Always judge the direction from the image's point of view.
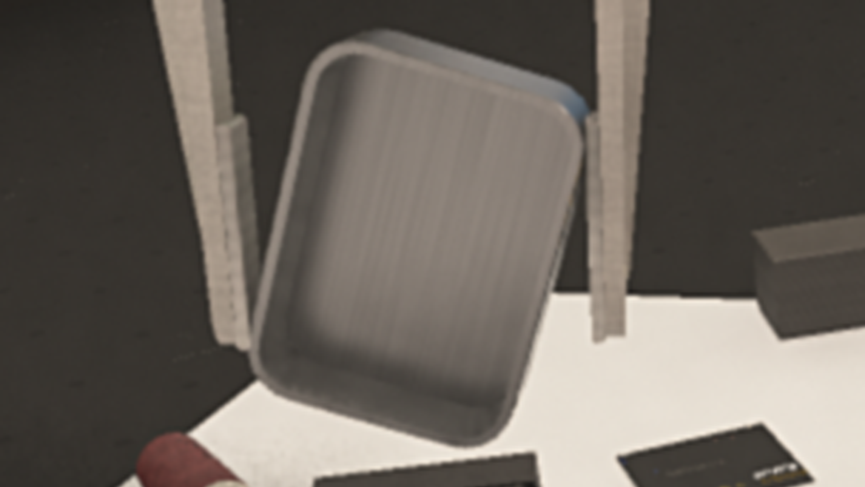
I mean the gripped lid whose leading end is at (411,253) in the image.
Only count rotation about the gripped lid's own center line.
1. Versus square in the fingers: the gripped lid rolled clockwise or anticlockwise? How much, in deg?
clockwise, 17°
